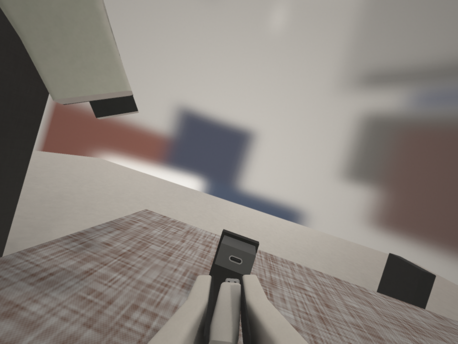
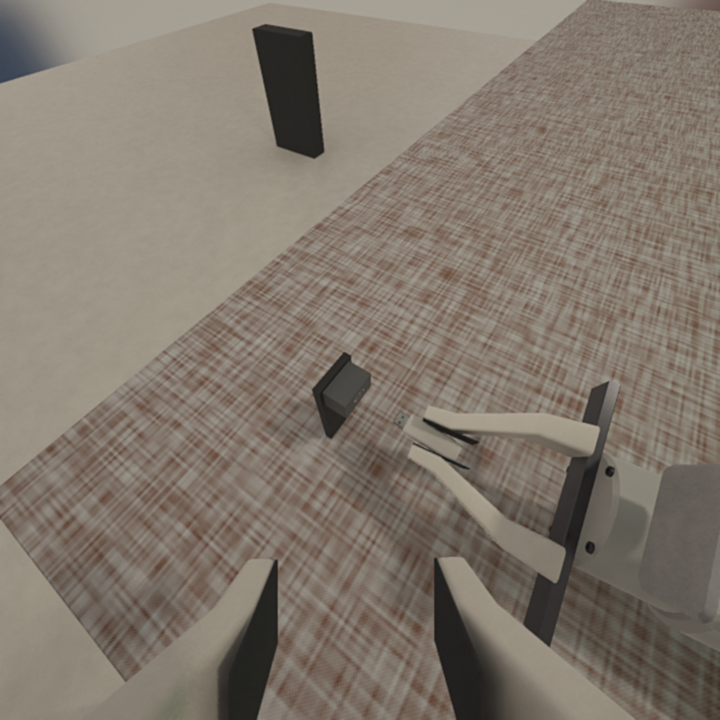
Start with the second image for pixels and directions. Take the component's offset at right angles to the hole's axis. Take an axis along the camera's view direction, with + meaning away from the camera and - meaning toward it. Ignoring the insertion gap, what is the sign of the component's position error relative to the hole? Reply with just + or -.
-

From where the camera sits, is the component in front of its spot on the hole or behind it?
in front

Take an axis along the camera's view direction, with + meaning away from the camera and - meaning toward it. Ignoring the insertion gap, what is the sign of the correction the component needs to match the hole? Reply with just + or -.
+
